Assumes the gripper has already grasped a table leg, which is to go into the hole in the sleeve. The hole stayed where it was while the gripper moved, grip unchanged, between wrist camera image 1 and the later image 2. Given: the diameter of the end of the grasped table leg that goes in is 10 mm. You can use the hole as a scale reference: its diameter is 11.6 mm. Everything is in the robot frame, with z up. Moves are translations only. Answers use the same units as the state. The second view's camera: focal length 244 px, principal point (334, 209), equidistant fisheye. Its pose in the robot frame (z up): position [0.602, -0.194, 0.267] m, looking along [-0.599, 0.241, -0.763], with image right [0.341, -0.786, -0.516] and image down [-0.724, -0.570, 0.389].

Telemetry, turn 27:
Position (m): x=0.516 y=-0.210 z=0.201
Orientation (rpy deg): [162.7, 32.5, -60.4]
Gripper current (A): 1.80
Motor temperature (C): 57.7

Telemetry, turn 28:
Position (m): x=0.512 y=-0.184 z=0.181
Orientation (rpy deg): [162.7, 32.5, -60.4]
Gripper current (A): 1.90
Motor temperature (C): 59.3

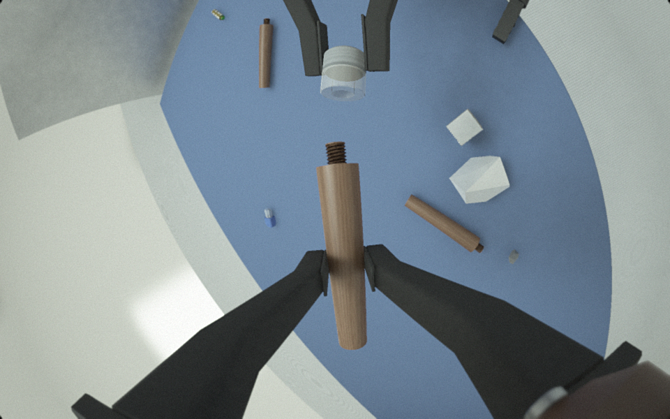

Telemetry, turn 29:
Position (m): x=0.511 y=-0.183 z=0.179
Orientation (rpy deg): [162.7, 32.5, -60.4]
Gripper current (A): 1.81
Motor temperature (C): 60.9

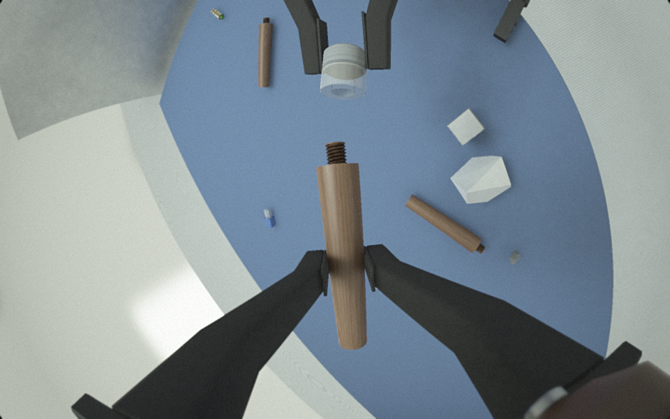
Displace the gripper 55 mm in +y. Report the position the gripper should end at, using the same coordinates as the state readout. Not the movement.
x=0.511 y=-0.128 z=0.179
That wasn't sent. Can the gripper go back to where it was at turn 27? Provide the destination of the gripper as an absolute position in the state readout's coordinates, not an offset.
x=0.516 y=-0.210 z=0.201
